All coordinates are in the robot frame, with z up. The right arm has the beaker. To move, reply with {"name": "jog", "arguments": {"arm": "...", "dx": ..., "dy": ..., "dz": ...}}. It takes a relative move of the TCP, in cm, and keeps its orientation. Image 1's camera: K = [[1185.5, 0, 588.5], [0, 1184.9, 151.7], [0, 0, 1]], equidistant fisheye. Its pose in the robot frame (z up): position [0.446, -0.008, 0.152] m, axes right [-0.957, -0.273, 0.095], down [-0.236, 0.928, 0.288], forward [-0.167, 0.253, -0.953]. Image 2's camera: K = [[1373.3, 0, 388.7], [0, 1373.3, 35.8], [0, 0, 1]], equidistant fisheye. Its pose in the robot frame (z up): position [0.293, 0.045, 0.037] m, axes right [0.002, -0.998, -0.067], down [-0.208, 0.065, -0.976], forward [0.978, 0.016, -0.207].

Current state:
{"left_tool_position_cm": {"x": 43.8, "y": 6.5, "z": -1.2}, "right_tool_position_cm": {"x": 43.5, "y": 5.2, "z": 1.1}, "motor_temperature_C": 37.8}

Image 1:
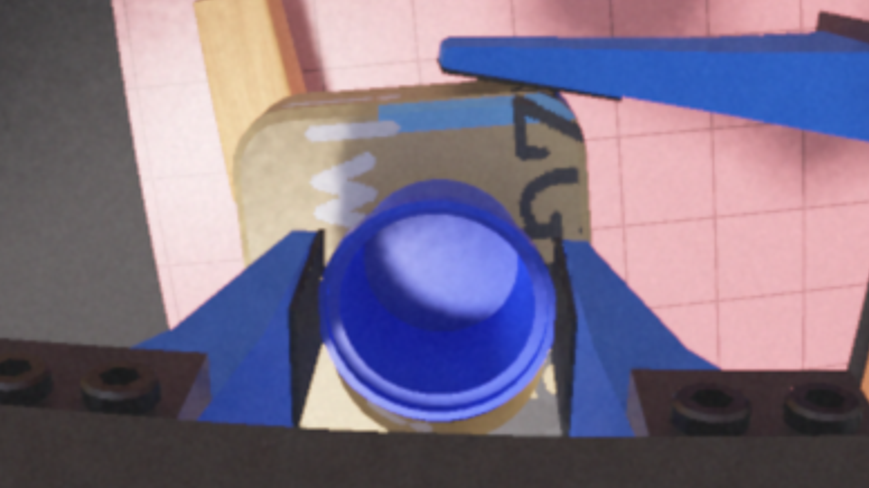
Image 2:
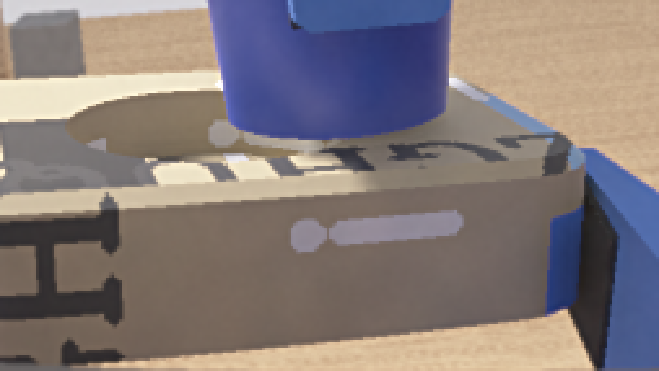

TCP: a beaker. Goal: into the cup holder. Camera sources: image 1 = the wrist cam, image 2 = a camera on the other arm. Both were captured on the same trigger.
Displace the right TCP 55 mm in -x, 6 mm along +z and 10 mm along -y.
{"name": "jog", "arguments": {"arm": "right", "dx": -5.5, "dy": -1.0, "dz": 0.6}}
